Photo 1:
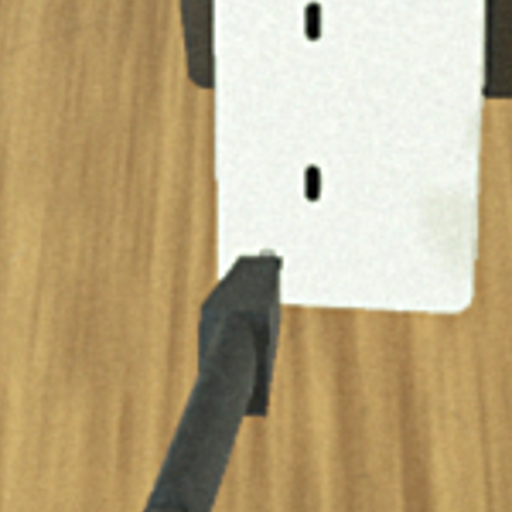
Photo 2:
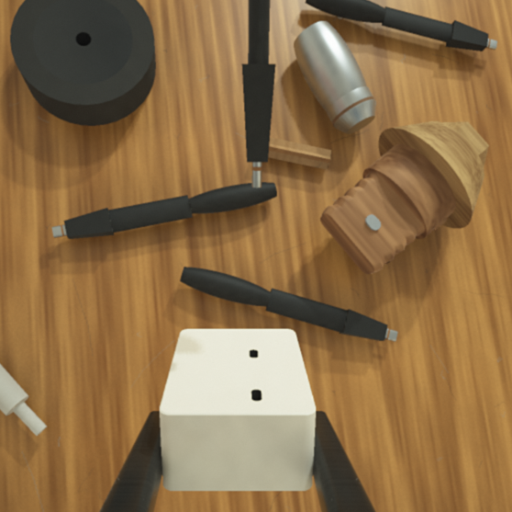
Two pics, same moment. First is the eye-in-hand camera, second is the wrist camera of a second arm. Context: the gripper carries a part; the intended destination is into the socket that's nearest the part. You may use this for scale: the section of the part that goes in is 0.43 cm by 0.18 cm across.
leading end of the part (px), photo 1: [267, 268]
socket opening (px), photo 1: [312, 183]
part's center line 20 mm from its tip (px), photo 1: [235, 356]
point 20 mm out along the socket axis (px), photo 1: [290, 255]
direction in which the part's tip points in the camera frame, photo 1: [0.19, -0.33, 0.92]
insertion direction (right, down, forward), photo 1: [0.19, -0.37, 0.91]
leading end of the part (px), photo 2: [256, 185]
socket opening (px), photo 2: [253, 353]
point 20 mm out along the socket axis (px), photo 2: [254, 266]
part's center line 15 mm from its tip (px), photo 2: [257, 102]
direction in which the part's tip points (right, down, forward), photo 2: [0.00, 0.95, 0.33]
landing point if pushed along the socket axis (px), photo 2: [254, 366]
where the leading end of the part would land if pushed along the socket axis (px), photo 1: [312, 130]
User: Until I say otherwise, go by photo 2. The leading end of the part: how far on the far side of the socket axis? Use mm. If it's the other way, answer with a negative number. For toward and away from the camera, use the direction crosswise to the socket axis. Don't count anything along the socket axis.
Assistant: -6.1
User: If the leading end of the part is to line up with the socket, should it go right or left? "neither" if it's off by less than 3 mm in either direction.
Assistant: neither
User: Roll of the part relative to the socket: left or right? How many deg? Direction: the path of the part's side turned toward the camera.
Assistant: left, 1.2 degrees
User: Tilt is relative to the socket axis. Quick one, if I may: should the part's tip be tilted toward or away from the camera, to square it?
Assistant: Toward
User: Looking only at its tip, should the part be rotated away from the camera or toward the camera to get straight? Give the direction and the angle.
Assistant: Toward the camera, 2.5°
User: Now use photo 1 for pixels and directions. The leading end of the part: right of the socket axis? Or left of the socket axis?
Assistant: left
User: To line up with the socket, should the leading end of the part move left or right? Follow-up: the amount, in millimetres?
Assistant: right, 1.7 mm
